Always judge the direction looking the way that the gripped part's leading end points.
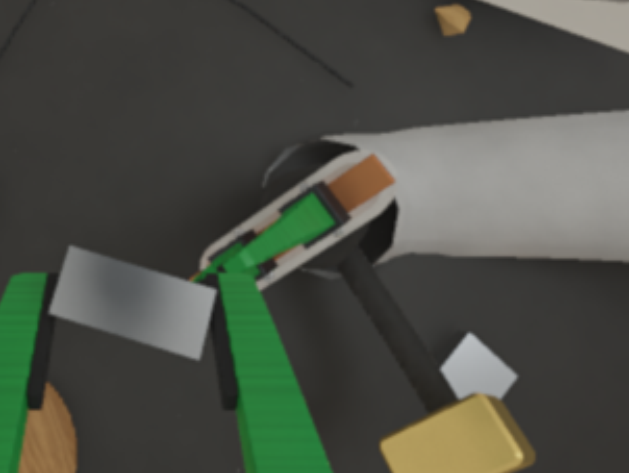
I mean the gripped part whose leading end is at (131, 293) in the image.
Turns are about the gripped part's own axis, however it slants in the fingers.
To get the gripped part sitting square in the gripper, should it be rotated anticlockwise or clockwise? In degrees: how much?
16° anticlockwise
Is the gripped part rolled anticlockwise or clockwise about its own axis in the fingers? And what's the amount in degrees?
16° clockwise
